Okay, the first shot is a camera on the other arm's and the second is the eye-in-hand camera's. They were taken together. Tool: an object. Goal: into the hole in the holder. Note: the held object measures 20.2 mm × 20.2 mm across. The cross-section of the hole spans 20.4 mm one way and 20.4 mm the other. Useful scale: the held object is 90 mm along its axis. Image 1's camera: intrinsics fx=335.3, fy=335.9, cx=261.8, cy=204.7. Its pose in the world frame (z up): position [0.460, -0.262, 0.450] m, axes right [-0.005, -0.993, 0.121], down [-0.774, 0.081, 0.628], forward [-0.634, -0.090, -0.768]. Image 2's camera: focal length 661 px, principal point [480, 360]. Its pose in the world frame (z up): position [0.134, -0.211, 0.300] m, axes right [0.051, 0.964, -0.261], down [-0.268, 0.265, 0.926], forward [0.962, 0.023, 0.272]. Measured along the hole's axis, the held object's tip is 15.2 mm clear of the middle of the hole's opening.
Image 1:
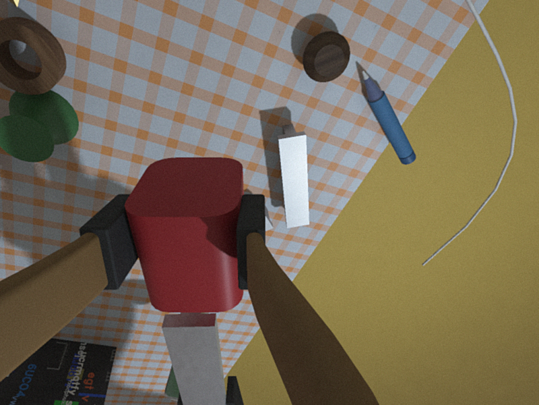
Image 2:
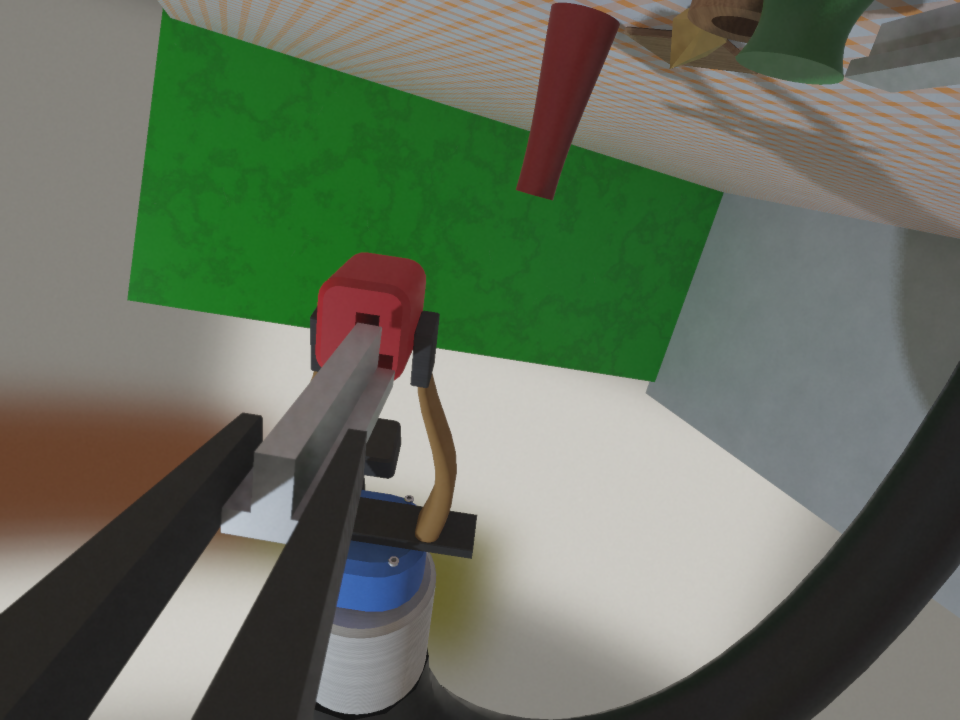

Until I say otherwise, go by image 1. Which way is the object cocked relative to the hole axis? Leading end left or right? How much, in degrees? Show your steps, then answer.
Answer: Leading end at [192, 305]
50 mm back along its center line: [203, 370]
If it were straight, that would be at [203, 374]
The difference has a component of 0.7 px right
At about 2.11 px/mm, that's 0.7 / 2.11 = 0.3 mm
Its tail end leans asin(0.3 / 50) = 0° that way
Answer: 0 deg
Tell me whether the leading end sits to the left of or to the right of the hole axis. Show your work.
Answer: Leading end at [192, 305], hole at [196, 281]
Gap along the axis ≈ 15.2 mm
Pushed straight in, it lands at [187, 278]
Its miss has a component of 7.9 px left
Scale that way ≈ 2.71 px/mm
Offset = 7.9 / 2.71 = 2.9 mm
Answer: left
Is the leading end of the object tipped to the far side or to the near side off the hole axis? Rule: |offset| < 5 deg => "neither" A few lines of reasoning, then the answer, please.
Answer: Leading end at [192, 305]
50 mm back along its center line: [203, 370]
If it were straight, that would be at [203, 374]
The difference has a component of 3.3 px to the far side
At about 1.91 px/mm, that's 3.3 / 1.91 = 1.7 mm
Its tail end leans asin(1.7 / 50) = 2° that way, so its leading end points to the near side
Answer: neither
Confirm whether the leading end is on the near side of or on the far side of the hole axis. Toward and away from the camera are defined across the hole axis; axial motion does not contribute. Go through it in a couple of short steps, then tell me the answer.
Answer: Image 1: leading end at [192, 305], hole at [196, 281]
Image 2: leading end at [366, 353], hole at [365, 341]
Let g be the gap along the axis, d the offset away from image 1's camera, and s the offset to the right in image 1
s ≈ -2.9 mm
In image 1 it looks 8.9 mm out along the axis: 0.71 g - 0.71 d - 0.01 s = 8.9
In image 2 it looks 3.4 mm out along the axis: 0.41 g - 0.9 d + 0.15 s = 3.4
Solving: g = 15.1 mm, d = 2.6 mm
Answer: far side
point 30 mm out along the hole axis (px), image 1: [203, 331]
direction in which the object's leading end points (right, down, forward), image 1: [0.00, -0.82, -0.58]
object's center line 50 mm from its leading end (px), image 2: [325, 417]
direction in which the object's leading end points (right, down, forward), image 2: [0.05, -0.34, 0.94]
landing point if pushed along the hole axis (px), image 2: [376, 338]
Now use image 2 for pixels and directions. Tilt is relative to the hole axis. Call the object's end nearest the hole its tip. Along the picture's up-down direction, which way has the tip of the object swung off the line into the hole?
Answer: Downward
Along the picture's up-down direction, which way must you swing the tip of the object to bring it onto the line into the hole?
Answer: Upward
